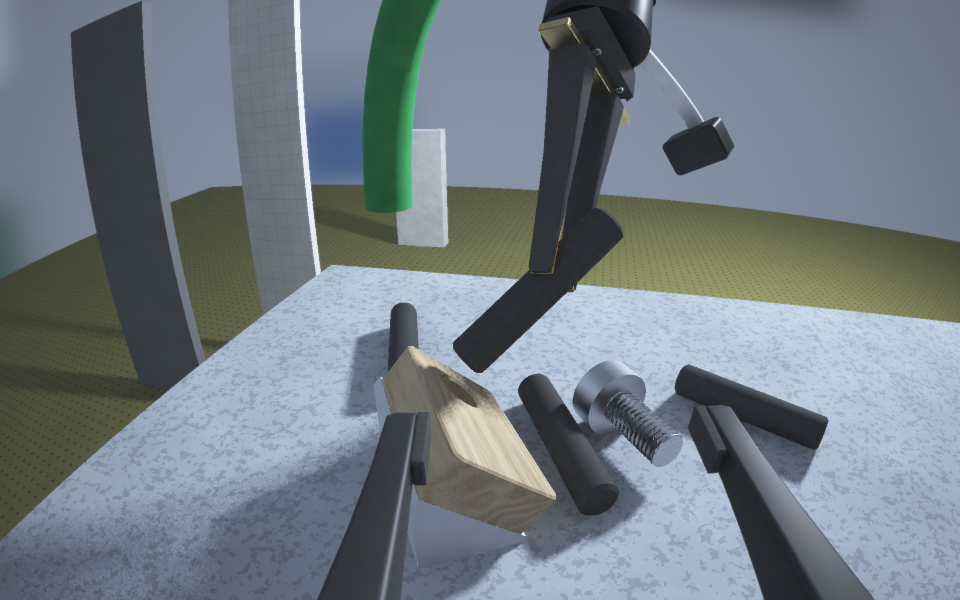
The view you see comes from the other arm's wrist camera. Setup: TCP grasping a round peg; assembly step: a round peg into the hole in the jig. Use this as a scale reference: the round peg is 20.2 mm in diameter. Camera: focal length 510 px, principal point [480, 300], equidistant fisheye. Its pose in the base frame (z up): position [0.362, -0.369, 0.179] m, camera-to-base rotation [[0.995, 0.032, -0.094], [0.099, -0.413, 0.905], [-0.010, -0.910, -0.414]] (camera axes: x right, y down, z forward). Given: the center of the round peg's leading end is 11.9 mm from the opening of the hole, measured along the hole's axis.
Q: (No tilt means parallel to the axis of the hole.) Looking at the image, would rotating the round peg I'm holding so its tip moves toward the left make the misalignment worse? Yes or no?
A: Yes

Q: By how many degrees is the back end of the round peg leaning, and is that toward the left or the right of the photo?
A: 7°, toward the right.

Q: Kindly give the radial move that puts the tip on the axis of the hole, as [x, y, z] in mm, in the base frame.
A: [6.2, -5.1, -3.2]

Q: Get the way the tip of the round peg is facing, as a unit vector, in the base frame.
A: [-0.70, -0.34, -0.63]

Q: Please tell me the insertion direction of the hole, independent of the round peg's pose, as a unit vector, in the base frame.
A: [-0.61, -0.27, -0.75]

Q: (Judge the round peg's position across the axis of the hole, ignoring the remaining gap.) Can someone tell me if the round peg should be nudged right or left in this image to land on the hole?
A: It should be nudged right.

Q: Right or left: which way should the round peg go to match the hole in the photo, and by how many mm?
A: Right, 7.9 mm

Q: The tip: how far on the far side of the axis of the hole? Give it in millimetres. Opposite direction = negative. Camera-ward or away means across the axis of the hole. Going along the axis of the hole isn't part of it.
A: 3.4

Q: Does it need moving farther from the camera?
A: No.

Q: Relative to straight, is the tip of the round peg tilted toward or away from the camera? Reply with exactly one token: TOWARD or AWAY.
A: TOWARD

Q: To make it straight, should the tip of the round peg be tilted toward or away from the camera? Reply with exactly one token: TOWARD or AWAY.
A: AWAY

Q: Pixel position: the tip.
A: [464, 360]

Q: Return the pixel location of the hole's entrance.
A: [461, 390]

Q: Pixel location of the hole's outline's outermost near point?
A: [457, 396]

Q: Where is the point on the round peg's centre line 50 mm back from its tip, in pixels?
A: [541, 287]

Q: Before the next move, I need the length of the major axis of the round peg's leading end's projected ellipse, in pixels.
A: 35 px

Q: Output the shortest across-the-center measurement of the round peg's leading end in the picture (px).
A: 4 px

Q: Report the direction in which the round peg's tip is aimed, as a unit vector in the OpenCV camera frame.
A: [-0.72, 0.69, 0.01]

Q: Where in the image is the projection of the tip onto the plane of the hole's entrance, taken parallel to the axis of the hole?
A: [449, 378]

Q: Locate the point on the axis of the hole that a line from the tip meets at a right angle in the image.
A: [476, 372]
